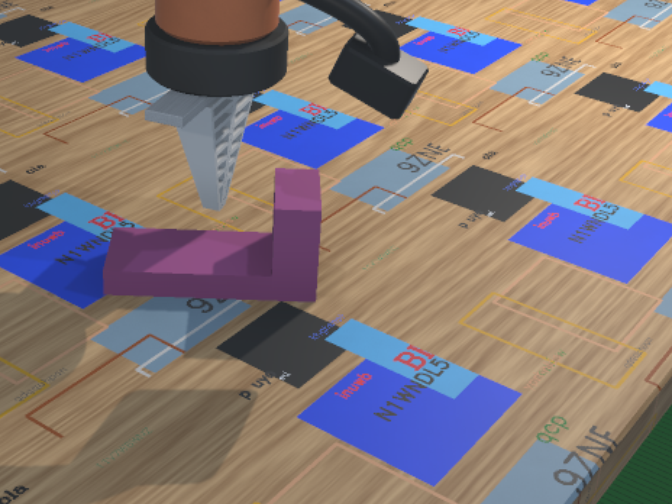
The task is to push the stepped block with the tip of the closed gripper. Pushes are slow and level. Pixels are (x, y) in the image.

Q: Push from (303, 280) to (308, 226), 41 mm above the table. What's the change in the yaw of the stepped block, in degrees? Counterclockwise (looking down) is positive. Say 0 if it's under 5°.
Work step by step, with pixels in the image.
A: In the image, it goes mostly up.
The center of mass is at (242, 248). Projected to the push's height, it's at (243, 211).
The push's line passes right of the center of mass.
Pushing up, right of the center of mass, turns it counterclockwise.
Answer: 16
